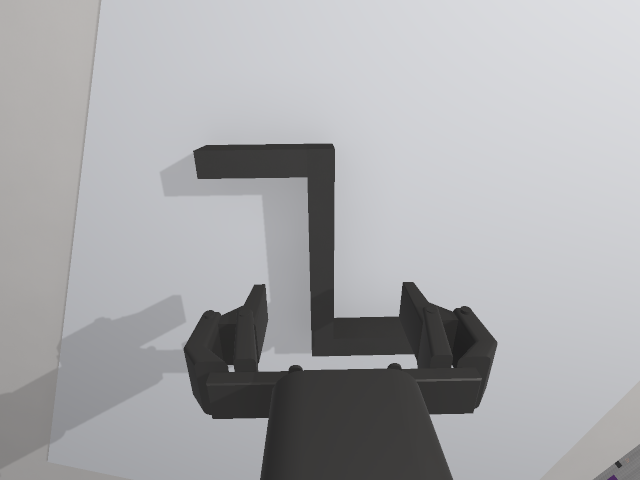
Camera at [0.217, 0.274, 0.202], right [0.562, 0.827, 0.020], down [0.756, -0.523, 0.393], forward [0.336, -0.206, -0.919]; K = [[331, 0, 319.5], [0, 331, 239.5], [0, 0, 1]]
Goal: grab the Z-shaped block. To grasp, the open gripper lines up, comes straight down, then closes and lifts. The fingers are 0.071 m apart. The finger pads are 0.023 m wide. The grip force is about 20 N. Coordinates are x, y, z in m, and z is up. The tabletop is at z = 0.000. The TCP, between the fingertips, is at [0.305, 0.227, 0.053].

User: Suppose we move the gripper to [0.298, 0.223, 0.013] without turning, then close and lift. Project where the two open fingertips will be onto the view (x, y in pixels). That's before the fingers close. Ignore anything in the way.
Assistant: [262, 261] and [374, 260]

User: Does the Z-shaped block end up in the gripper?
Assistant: Yes

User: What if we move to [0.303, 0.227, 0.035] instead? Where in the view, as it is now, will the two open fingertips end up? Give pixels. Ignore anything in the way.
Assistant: [269, 283] and [391, 281]

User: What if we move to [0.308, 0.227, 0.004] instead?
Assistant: [278, 263] and [384, 262]

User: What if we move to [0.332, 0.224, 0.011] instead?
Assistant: [295, 297] and [400, 295]

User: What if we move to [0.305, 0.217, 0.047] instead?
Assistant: [253, 305] and [381, 303]

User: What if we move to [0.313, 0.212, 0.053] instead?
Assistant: [255, 326] and [384, 323]

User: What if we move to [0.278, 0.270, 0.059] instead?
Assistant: [303, 224] and [457, 222]
